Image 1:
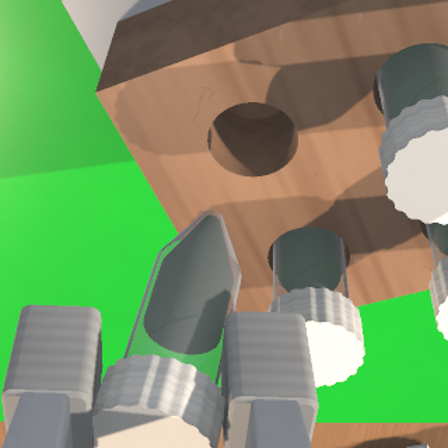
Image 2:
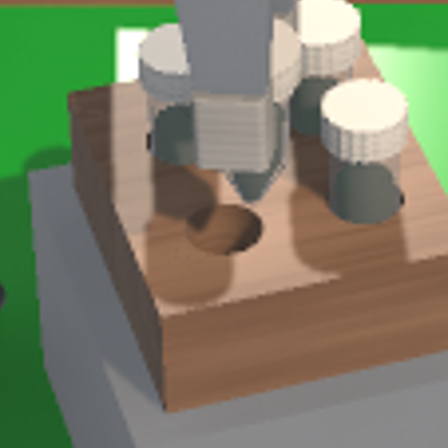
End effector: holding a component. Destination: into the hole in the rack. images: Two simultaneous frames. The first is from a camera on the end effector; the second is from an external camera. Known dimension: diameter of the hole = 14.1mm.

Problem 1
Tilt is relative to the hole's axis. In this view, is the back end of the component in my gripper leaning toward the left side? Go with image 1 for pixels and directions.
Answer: Yes
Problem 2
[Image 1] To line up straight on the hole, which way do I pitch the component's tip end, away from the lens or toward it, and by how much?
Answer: Away from the lens, 3.5°
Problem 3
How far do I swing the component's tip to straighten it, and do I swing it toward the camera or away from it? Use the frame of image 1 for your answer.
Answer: 3.5°, away from the camera
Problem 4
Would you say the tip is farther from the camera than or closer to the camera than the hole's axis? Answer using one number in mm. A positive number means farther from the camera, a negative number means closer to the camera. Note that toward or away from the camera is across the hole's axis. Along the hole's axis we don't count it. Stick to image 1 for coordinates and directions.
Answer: 5.9
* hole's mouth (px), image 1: (252, 140)
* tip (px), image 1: (212, 217)
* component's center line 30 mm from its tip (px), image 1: (166, 383)
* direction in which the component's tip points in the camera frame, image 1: [0.22, -0.66, 0.72]
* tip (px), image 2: (251, 199)
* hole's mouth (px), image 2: (224, 229)
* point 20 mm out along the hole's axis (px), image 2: (221, 142)
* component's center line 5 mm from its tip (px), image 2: (251, 180)
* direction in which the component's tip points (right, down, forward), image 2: [-0.04, 0.71, 0.71]
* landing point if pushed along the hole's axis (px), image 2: (252, 251)
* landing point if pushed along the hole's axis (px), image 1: (216, 169)
